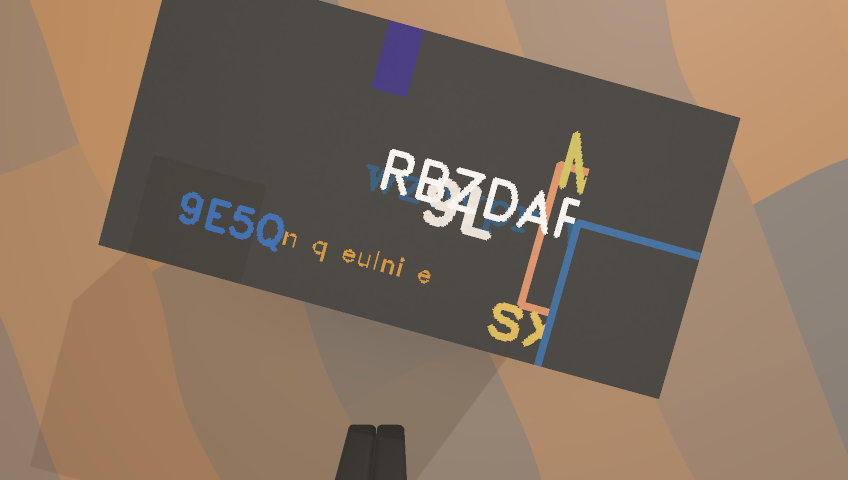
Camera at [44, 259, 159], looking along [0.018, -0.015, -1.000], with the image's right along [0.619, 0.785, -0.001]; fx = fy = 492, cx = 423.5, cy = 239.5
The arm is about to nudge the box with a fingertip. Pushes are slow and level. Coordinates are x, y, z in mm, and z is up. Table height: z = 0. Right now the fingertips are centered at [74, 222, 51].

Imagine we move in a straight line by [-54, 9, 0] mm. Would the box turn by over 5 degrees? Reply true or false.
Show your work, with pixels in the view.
The push goes from [377, 439] to [256, 222].
In the view, it goes mostly up.
The center of mass is at [420, 197].
The push's line passes left of the center of mass.
Pushing up, left of the center of mass, turns it clockwise.
Answer: true

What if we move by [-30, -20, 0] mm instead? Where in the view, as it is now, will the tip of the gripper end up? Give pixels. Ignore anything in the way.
[221, 391]

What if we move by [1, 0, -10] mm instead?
[382, 423]

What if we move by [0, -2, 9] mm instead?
[364, 464]
